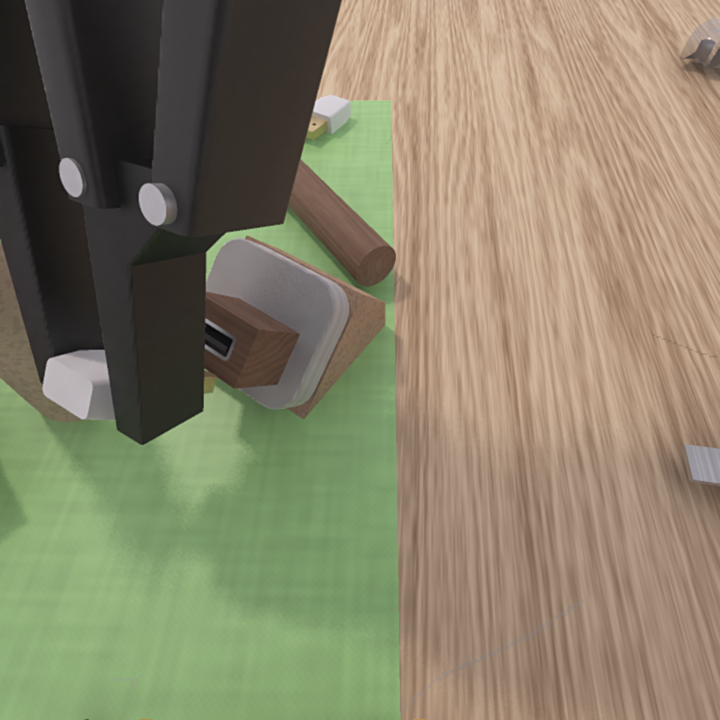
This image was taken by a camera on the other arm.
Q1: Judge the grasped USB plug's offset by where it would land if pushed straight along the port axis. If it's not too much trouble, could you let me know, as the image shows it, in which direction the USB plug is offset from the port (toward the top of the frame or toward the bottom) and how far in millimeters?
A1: Toward the bottom of the frame, 9 mm
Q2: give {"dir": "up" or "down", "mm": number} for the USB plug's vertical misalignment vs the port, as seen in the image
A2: {"dir": "down", "mm": 9}
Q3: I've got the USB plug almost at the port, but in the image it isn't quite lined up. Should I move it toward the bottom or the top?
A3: top
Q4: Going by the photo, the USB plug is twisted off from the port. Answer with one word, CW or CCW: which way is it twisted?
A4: CCW
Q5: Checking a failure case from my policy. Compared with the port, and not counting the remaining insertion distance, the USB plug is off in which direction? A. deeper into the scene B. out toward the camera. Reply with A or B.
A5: A
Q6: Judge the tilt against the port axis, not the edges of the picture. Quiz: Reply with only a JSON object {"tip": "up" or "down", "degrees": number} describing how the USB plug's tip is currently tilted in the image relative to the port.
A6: {"tip": "up", "degrees": 3}
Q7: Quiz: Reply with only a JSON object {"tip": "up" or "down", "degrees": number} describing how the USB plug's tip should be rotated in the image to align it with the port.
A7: {"tip": "down", "degrees": 3}
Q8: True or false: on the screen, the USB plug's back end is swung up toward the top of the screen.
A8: False
